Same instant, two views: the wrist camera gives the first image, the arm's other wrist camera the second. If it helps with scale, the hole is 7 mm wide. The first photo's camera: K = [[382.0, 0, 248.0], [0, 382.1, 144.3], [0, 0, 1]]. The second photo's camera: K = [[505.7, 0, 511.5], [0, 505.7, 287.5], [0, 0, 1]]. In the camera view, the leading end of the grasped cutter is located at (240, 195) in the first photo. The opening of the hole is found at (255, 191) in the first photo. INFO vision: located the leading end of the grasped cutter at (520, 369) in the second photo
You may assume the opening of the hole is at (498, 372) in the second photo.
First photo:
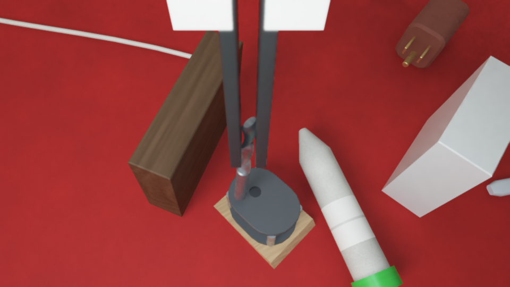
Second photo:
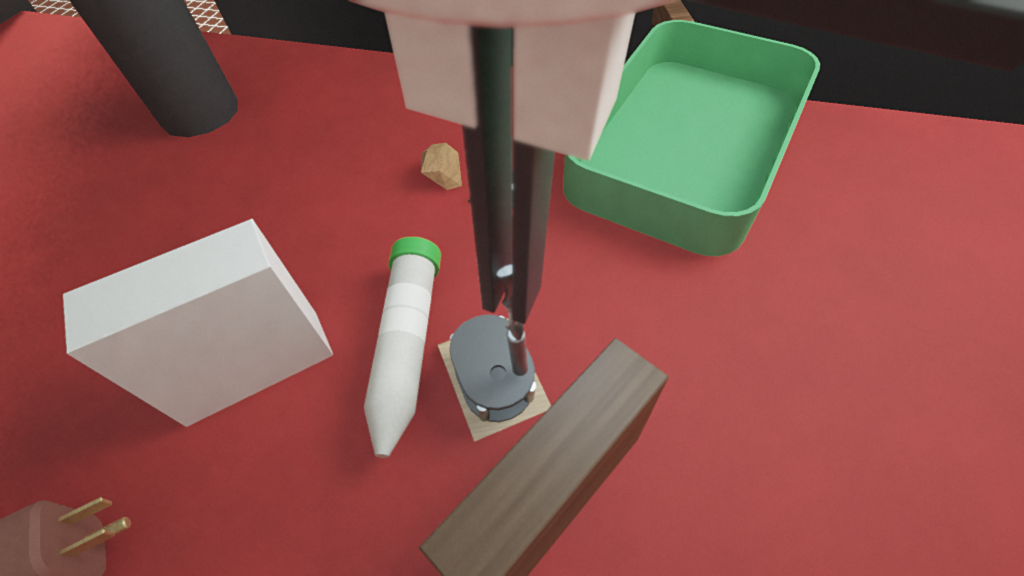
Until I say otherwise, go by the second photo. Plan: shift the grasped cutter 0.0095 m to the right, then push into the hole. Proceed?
Not yet. That move goes the wrong way. Swing the grasped cutter's rear end 4 degrees to the right, pivoting on its leading end. Shift the grasped cutter 0.0095 m to the left. Then push it straight in.
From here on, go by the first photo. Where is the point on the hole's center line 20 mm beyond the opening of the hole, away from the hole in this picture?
(255, 177)
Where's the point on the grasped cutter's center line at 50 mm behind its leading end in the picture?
(245, 154)
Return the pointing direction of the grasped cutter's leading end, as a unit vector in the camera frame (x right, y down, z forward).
[-0.07, 0.50, 0.86]
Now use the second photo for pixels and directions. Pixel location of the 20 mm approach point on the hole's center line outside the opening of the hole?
(496, 355)
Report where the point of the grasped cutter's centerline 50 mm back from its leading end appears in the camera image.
(513, 313)
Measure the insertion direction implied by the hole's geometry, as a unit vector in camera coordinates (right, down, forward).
[0.00, 0.50, 0.87]
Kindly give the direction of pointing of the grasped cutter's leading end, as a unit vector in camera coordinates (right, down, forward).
[0.06, 0.52, 0.85]
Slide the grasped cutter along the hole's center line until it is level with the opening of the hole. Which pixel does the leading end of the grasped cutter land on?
(520, 371)
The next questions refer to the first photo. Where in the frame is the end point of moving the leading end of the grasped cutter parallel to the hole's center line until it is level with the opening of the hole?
(240, 198)
